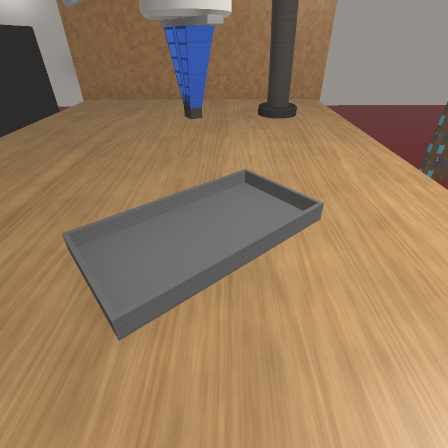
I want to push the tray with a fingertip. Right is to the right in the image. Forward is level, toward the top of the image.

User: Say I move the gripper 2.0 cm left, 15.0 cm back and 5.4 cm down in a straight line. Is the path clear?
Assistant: Yes.
